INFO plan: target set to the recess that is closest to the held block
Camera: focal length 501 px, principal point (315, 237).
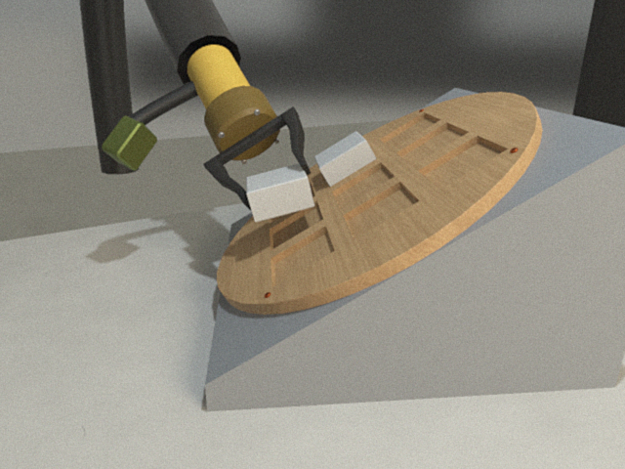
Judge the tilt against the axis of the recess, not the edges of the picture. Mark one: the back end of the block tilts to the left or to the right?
right

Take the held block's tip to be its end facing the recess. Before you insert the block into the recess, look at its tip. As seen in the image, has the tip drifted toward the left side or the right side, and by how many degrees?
The left side, 17 degrees
